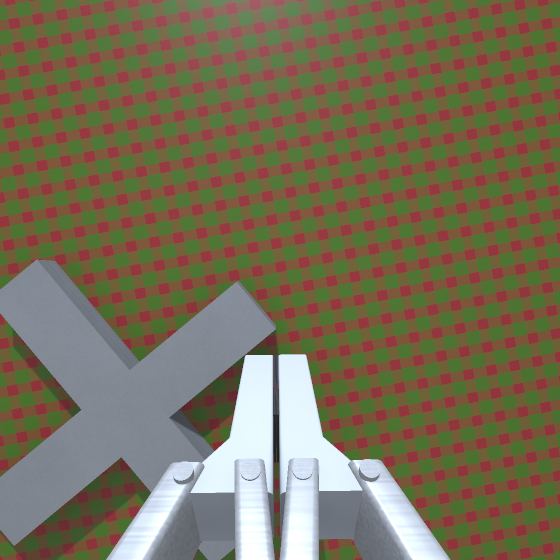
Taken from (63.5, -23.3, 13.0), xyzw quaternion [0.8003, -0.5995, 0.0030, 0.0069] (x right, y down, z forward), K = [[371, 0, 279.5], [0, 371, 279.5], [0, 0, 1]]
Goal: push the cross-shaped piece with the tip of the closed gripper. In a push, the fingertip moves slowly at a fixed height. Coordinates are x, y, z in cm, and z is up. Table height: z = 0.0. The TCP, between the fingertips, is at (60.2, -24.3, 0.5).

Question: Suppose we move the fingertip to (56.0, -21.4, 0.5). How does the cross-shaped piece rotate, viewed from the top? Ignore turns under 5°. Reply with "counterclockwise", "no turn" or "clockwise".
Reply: clockwise

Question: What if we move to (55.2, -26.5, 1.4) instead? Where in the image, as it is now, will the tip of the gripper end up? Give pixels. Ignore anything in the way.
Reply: (298, 557)
